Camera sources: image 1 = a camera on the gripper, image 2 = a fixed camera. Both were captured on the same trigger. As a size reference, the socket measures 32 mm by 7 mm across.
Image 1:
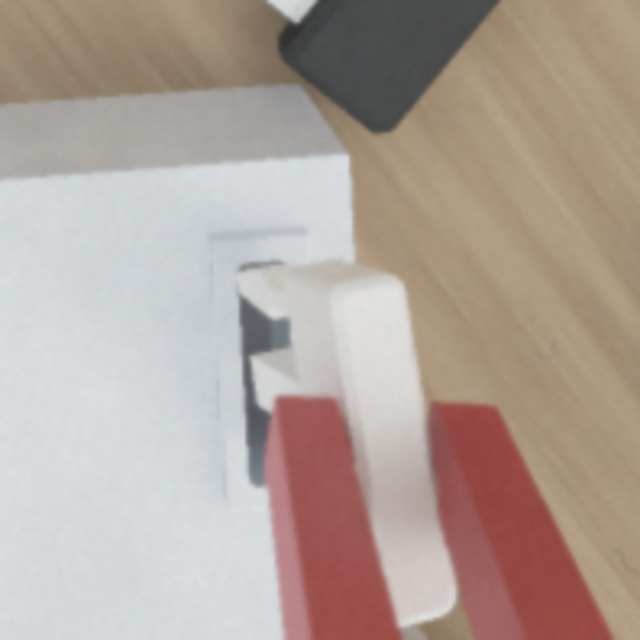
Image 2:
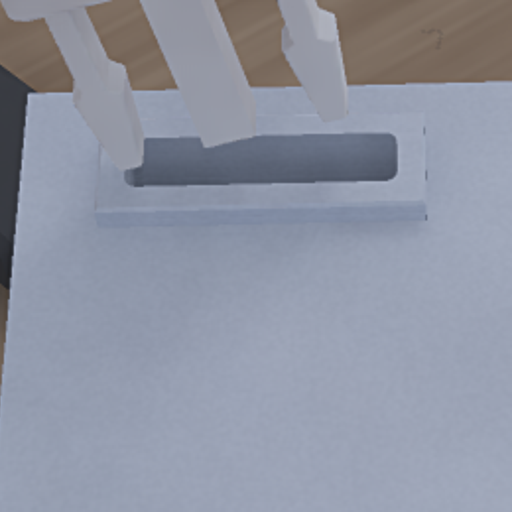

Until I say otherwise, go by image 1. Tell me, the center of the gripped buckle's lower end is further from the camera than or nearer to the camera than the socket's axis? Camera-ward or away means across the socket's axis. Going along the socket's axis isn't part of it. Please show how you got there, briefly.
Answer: Image 1: leading end at [273, 374], socket at [268, 374]
Image 2: leading end at [231, 128], socket at [260, 159]
Let g be the gap along the axis, d the offset away from image 1's camera, and s the offset to the right in image 1
s ≈ 0.7 mm
In image 1 it looks 0.2 mm out along the axis: 0.45 g + 0.89 d = 0.2
In image 2 it looks 3.8 mm out along the axis: 0.61 g + 0.11 d + 0.79 s = 3.8
Solving: g = 5.8 mm, d = -2.7 mm
Answer: nearer

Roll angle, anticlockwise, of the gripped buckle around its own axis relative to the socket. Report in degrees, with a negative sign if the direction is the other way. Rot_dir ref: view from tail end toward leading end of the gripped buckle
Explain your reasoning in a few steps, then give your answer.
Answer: Across its leading end, its midline runs from [256, 268] to [290, 483]
Matched to the socket, that would run from [262, 267] to [284, 484]
So it's rolled about 3° anticlockwise
Answer: +3

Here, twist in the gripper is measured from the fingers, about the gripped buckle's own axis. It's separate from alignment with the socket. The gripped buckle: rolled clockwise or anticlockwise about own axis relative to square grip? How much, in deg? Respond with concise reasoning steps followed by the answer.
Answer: Across its leading end, its midline runs from [256, 268] to [290, 483]
Square in the fingers, that would run from [277, 266] to [269, 486]
So it's rolled about 12° anticlockwise
Answer: 12° anticlockwise

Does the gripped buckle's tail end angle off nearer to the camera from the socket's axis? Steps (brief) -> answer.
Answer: Leading end at [273, 374]
30 mm back along its center line: [361, 427]
If it were straight, that would be at [314, 500]
The difference has a component of 46.7 px nearer to the camera
At about 8.61 px/mm, that's 46.7 / 8.61 = 5.4 mm
Its tail end leans asin(5.4 / 30) = 10° that way, so its leading end points further from the camera
Answer: yes

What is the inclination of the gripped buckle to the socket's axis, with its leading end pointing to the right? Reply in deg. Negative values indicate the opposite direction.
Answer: -14

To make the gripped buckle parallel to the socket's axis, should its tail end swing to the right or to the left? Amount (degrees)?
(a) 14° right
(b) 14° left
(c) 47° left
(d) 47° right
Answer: b
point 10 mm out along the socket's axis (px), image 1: [279, 410]
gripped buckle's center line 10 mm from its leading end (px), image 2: [203, 61]
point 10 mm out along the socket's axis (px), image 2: [254, 105]
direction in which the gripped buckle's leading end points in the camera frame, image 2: [0.27, 0.62, 0.73]
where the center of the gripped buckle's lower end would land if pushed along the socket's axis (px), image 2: [236, 160]
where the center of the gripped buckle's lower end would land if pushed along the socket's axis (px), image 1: [266, 354]

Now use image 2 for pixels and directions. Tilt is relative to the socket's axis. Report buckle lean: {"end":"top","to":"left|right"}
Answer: {"end":"top","to":"left"}
